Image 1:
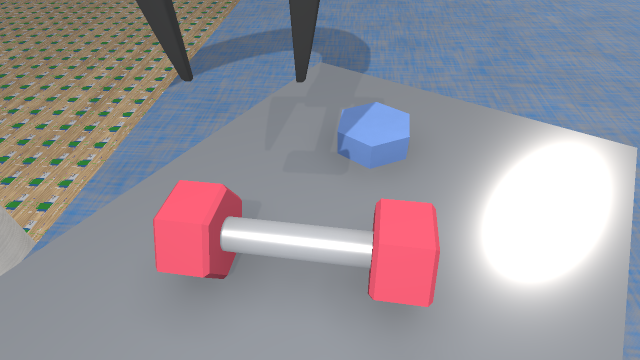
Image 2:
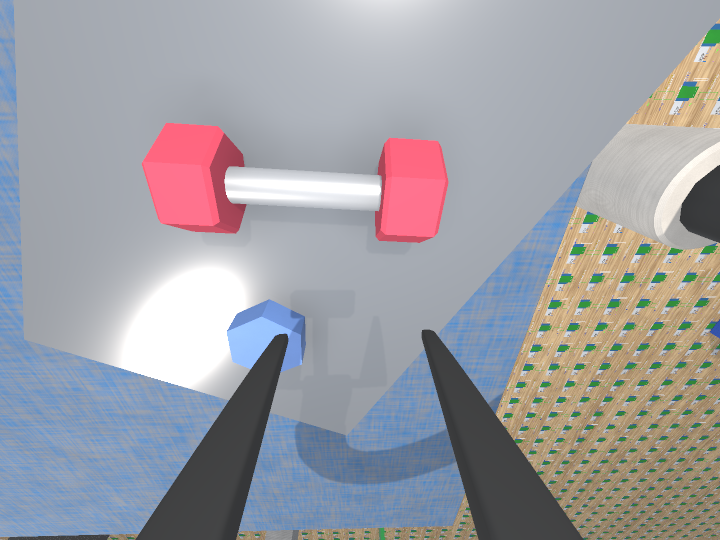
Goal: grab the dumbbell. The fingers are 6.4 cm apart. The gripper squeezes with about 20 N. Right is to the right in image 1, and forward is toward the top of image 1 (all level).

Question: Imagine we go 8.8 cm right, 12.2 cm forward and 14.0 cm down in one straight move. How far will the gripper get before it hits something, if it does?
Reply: About 14.4 cm
